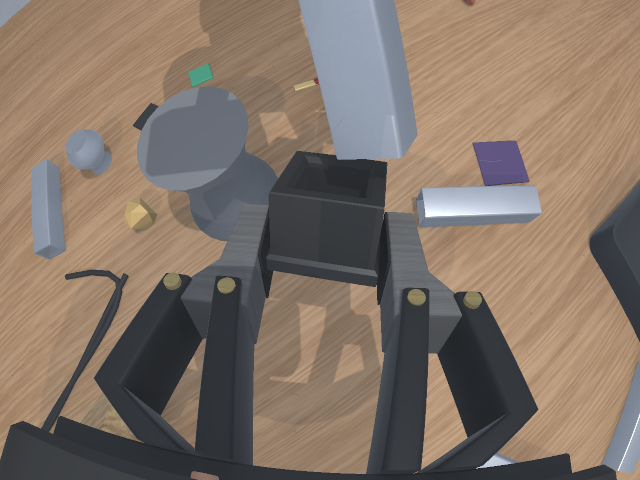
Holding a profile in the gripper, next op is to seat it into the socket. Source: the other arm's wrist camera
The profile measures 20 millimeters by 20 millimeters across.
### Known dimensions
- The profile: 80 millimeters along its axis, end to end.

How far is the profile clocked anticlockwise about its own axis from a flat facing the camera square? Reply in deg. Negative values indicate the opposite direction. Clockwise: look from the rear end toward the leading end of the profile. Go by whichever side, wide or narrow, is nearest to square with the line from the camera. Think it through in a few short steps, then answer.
Across its leading end, its midline runs from [348, 147] to [411, 145]
Square to the camera, that would run from [345, 151] to [411, 140]
So it's rolled about 21° clockwise
Answer: -21
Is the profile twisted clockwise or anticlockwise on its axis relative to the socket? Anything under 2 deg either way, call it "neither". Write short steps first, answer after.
Across its leading end, its midline runs from [348, 147] to [411, 145]
Matched to the socket, that would run from [346, 150] to [412, 141]
So it's rolled about 16° clockwise
Answer: Clockwise
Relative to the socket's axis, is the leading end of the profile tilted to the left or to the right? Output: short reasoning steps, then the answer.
Leading end at [378, 145]
30 mm back along its center line: [359, 46]
If it were straight, that would be at [390, 45]
The difference has a component of 31.0 px to the left
At about 3.69 px/mm, that's 31.0 / 3.69 = 8.4 mm
Its rear end leans asin(8.4 / 30) = 16° that way, so its leading end points to the right
Answer: Right
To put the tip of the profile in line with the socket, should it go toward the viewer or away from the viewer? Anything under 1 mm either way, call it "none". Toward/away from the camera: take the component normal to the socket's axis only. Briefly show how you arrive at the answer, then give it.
Leading end at [378, 145], socket at [334, 174]
Gap along the axis ≈ 9.2 mm
Pushed straight in, it lands at [375, 173]
Its miss has a component of 5.7 px away from the viewer
Scale that way ≈ 1.4 px/mm
Offset = 5.7 / 1.4 = 4.1 mm
Answer: Toward
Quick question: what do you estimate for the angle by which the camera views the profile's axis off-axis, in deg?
71
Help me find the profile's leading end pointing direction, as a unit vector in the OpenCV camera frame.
[0.23, 0.83, 0.51]
